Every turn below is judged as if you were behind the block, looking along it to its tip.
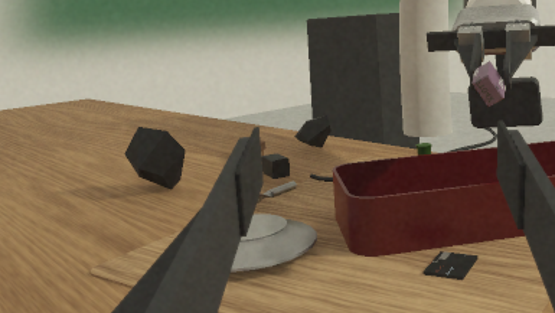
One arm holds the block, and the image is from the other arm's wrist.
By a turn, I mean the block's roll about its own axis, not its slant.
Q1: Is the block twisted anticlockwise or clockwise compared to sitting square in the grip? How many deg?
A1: Clockwise, 29°
